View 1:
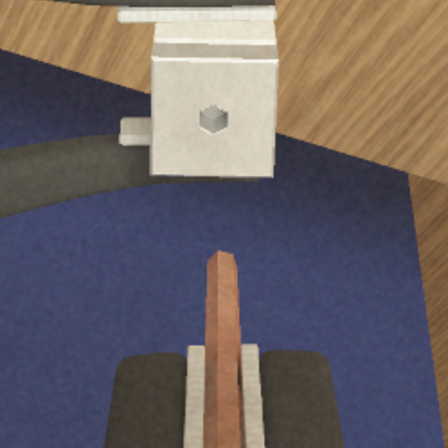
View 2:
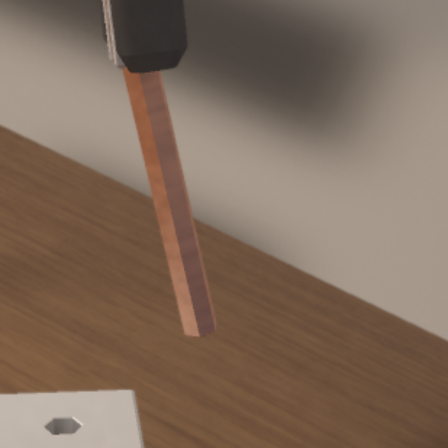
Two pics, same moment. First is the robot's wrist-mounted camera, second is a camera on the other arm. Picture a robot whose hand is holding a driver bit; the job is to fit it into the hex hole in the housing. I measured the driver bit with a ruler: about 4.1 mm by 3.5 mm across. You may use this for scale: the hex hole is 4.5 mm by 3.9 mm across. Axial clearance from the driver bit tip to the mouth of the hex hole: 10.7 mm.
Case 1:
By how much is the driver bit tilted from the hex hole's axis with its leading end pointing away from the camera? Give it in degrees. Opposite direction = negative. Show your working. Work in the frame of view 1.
If it were straight, the driver bit would be seen about 32° from end-on
It's seen about 20° from end-on
Its rear end leans 32 - 20 = 12° towards the camera, so its leading end points away from the camera
Final answer: 12
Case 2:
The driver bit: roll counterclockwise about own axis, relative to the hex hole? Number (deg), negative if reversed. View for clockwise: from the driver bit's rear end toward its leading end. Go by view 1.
17
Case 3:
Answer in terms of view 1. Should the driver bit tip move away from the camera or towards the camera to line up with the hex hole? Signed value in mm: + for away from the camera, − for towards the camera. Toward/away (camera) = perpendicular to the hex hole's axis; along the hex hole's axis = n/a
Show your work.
View 1: leading end at (222, 264), hex hole at (213, 119)
View 2: leading end at (201, 330), hex hole at (63, 425)
Let g be the gap along the axis, d the offset away from view 1's camera, and s the offset to the right in view 1
s ≈ 1.2 mm
In view 1 it looks 19.3 mm out along the axis: 0.42 g + 0.91 d - 0.01 s = 19.3
In view 2 it looks 10.0 mm out along the axis: 0.87 g + 0.01 d + 0.49 s = 10.0
Solving: g = 10.6 mm, d = 16.3 mm
Final answer: -16.3
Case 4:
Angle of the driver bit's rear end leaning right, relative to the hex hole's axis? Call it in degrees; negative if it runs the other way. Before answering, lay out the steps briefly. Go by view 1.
Leading end at (222, 264)
30 mm back along its center line: (223, 360)
If it were straight, that would be at (223, 414)
The difference has a component of 0.1 px left
At about 9.22 px/mm, that's 0.1 / 9.22 = 0.0 mm
Its rear end leans asin(0.0 / 30) = 0° that way
Final answer: 0
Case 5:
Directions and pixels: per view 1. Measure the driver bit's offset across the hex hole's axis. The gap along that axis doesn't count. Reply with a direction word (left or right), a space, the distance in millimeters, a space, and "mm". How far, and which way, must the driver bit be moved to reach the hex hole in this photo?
left 1.2 mm
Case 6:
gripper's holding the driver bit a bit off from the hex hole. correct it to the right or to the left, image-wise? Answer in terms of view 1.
to the left
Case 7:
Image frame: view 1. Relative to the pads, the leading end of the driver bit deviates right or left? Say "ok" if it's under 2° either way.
ok
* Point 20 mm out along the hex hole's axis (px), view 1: (212, 189)
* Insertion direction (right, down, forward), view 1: [-0.03, -0.33, 0.94]
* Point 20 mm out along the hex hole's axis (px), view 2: (56, 263)
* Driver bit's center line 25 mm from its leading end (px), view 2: (153, 122)
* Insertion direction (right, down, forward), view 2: [0.03, 0.96, 0.29]
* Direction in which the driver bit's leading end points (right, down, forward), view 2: [0.24, 0.92, 0.29]
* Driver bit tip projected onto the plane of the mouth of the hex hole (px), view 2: (200, 413)
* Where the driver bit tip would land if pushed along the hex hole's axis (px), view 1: (221, 223)
